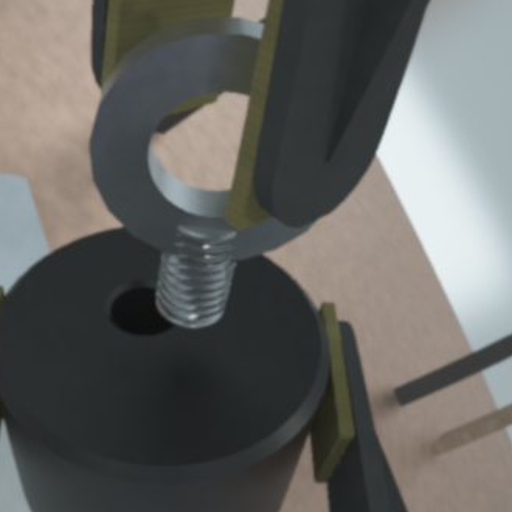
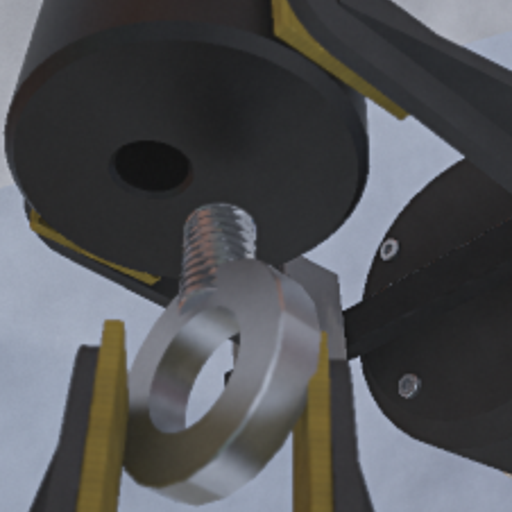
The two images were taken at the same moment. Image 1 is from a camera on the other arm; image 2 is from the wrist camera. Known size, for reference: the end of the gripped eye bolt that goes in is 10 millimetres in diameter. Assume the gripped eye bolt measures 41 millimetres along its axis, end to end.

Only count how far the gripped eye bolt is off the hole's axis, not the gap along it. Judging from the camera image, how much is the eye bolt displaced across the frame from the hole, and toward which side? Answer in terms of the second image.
11 mm toward the right
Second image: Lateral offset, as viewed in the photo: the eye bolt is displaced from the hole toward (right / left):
Right
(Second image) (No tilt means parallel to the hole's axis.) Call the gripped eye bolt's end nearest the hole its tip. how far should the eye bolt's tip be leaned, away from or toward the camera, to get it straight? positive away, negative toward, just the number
-5°
